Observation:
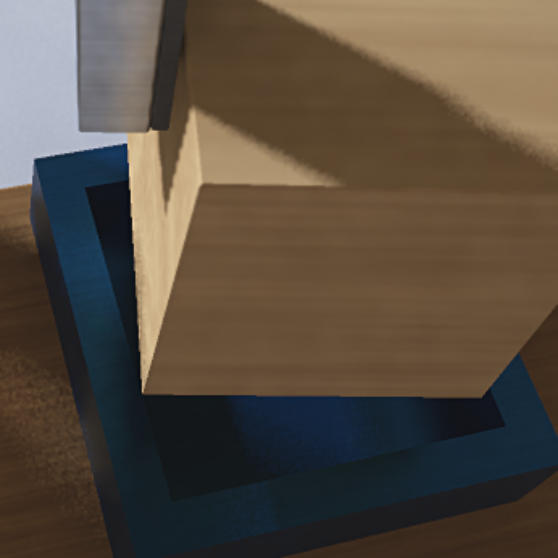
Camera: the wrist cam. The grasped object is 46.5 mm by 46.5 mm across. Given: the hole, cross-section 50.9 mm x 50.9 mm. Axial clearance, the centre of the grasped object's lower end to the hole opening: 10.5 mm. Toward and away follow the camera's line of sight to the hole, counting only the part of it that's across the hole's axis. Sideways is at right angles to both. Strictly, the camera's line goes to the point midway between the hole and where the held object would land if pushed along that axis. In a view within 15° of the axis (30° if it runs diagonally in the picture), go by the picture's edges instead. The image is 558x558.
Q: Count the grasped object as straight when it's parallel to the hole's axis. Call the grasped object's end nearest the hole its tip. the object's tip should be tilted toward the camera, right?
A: no
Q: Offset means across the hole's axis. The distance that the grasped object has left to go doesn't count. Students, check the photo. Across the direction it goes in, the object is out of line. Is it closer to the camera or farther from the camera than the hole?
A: Farther
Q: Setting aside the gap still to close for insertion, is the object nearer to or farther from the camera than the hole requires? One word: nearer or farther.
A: farther
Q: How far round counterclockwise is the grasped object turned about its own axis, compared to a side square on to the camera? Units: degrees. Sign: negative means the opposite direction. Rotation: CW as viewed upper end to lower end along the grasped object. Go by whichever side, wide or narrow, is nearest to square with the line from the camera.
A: 26
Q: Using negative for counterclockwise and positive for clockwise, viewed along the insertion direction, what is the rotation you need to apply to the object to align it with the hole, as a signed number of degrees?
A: -12°
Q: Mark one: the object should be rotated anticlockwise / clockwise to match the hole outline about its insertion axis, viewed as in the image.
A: anticlockwise
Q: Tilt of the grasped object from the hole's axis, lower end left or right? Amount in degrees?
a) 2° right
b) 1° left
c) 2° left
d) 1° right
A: a
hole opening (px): [285, 301]
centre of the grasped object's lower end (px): [290, 248]
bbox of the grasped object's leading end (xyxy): [125, 118, 480, 398]
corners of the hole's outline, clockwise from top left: [84, 187], [378, 136], [506, 426], [171, 501]
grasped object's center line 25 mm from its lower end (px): [331, 149]
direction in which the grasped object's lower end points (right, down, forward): [-0.07, 0.61, 0.79]
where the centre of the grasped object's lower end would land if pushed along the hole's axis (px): [275, 279]
